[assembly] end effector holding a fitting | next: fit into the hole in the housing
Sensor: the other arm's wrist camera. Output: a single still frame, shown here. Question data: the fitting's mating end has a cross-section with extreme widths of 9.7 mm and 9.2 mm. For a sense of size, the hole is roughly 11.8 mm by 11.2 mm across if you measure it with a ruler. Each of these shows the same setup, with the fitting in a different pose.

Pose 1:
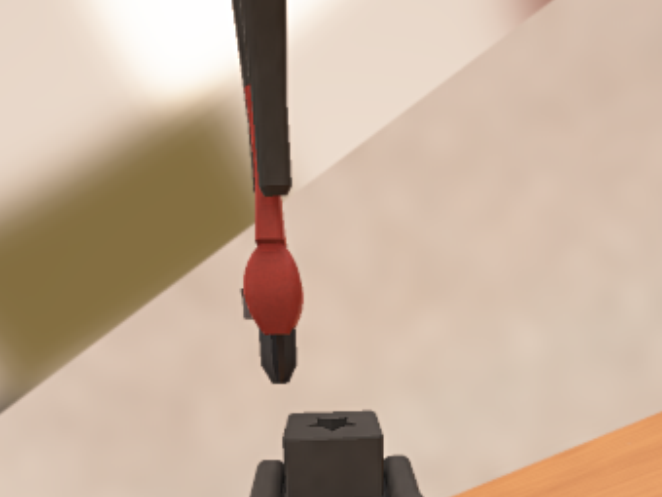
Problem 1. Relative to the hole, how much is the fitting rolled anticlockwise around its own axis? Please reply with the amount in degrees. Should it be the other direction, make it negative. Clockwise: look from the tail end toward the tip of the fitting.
1
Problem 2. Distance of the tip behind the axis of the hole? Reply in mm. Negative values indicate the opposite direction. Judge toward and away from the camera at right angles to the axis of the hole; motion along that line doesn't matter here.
30
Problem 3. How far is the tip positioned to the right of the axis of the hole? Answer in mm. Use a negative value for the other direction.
-12
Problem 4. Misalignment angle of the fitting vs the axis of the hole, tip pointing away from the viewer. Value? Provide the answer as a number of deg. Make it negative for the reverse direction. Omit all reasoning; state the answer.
-10
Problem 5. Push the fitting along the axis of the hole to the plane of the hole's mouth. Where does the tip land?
x=281, y=396

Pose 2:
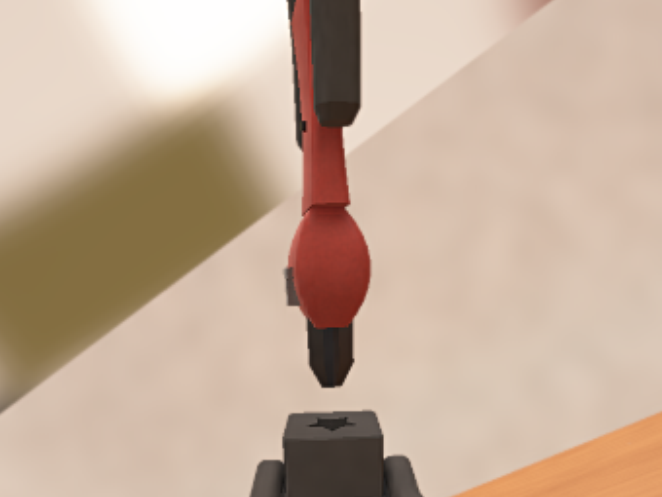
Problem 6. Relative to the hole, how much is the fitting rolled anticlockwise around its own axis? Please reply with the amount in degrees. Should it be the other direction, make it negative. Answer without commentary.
9
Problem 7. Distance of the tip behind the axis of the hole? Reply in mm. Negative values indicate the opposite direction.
0
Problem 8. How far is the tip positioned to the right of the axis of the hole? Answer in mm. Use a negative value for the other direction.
0
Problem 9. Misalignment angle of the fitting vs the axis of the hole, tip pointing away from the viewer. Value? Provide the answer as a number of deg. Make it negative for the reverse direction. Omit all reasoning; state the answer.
-1
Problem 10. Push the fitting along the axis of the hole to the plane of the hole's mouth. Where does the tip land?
x=332, y=423

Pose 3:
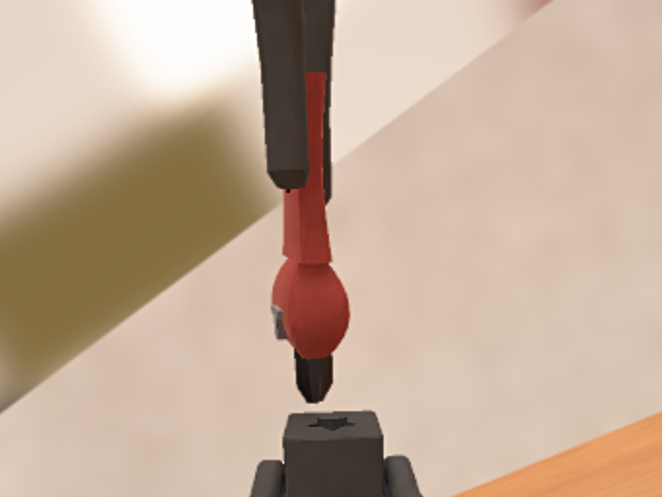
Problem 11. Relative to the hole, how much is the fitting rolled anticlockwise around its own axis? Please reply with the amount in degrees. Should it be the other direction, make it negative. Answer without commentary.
17
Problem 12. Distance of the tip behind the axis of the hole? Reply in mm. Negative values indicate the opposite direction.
20
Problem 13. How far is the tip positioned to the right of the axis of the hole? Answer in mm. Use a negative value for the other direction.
-4
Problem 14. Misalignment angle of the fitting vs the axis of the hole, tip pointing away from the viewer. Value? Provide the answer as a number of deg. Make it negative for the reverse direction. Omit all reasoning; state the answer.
8
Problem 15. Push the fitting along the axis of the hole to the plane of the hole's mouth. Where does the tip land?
x=314, y=402

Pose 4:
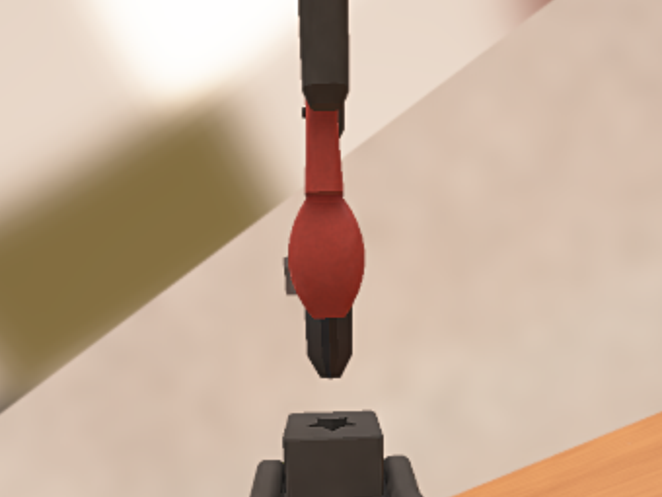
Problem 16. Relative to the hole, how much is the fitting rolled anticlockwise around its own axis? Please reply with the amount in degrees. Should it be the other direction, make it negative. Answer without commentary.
0
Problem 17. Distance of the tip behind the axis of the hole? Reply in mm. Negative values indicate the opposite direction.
0
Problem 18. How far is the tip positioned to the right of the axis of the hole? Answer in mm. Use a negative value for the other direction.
0
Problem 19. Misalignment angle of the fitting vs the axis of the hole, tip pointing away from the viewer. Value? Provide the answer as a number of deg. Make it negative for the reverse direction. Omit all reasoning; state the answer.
0
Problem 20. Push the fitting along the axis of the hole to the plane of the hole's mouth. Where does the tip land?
x=332, y=423

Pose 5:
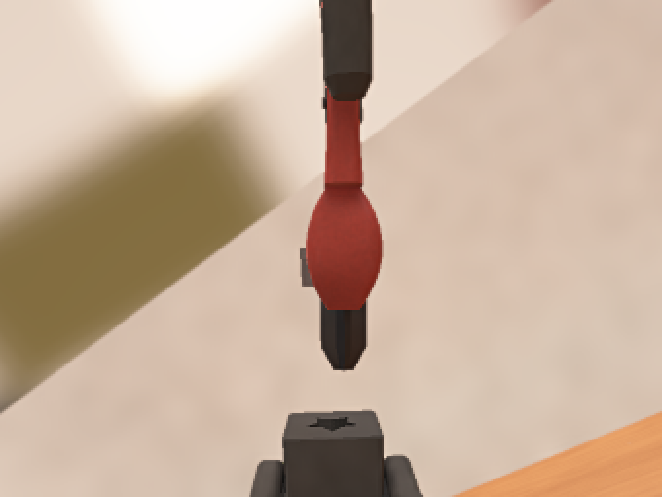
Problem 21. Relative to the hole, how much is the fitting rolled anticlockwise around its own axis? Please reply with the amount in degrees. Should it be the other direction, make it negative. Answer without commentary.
0
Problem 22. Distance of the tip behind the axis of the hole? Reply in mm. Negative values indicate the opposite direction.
1
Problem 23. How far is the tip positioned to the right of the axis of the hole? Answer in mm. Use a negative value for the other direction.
3
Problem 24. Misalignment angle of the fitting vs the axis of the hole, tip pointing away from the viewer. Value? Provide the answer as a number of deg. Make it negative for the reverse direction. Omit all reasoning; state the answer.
0
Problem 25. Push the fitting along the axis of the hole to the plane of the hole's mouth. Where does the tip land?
x=345, y=421
